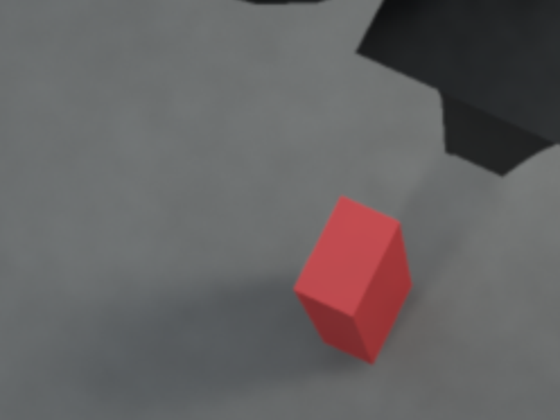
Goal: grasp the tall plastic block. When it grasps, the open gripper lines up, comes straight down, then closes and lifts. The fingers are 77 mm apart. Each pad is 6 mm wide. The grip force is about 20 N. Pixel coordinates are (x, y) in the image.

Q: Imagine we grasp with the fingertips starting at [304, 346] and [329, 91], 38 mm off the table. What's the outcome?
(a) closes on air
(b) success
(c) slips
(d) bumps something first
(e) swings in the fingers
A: c
